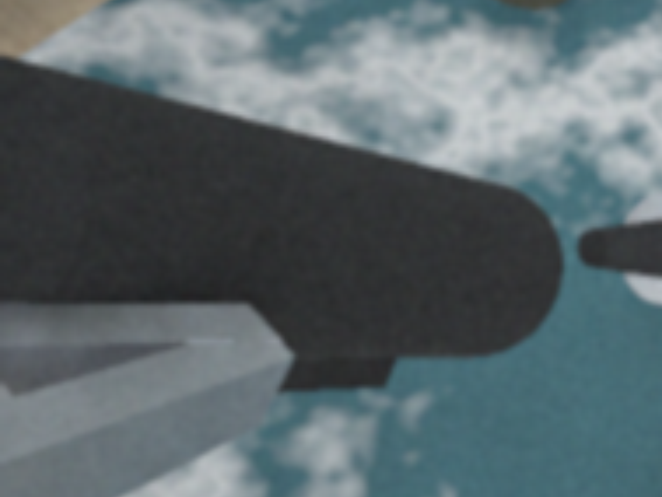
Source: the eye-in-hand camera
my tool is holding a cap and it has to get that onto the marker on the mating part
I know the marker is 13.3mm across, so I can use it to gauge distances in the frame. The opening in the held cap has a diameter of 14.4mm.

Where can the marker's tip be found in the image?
(591, 248)
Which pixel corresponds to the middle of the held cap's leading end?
(479, 269)
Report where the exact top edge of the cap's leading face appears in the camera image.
(483, 182)
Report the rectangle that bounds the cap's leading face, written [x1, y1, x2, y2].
[393, 182, 565, 357]
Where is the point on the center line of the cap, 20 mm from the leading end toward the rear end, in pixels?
(321, 250)
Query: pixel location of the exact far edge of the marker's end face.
(576, 248)
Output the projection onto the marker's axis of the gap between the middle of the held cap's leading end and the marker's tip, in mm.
9.1
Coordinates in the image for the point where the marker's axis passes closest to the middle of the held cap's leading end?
(515, 247)
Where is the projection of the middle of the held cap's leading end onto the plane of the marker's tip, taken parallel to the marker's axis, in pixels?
(557, 268)
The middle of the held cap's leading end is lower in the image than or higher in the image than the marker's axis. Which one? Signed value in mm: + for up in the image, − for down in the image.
-2.0
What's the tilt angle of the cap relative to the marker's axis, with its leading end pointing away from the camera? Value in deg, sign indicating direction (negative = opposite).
18
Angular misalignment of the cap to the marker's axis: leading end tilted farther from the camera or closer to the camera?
Farther
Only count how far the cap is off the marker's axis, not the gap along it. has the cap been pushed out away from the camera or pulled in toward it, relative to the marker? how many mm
pushed out away from the camera, 4.5 mm
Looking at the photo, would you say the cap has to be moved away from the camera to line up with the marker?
No
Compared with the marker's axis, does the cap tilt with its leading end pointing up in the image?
No
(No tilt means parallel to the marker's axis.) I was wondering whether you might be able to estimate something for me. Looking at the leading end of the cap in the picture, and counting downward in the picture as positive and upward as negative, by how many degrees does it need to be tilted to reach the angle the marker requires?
-5°
